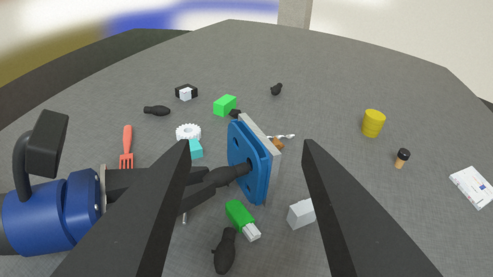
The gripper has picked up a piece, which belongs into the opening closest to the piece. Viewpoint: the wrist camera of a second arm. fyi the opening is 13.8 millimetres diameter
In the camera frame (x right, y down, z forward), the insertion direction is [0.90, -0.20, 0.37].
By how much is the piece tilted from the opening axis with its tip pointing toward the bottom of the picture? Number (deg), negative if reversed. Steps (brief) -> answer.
Tip at [246, 167]
30 mm back along its center line: [218, 177]
If it were straight, that would be at [216, 175]
The difference has a component of 2.4 px toward the bottom of the picture
At about 1.08 px/mm, that's 2.4 / 1.08 = 2.2 mm
Its tail end leans asin(2.2 / 30) = 4° that way, so its tip points toward the top of the picture
So: -4
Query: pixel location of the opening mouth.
[249, 164]
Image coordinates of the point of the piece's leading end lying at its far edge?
[244, 168]
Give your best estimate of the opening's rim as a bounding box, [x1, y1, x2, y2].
[246, 157, 252, 171]
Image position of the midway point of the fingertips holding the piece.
[212, 180]
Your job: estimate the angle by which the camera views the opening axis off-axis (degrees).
69°
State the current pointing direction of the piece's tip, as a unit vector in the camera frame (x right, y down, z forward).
[0.86, -0.26, 0.44]
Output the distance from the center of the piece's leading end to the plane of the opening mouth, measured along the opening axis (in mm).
3.2 mm
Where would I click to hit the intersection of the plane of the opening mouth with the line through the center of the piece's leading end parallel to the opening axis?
[249, 166]
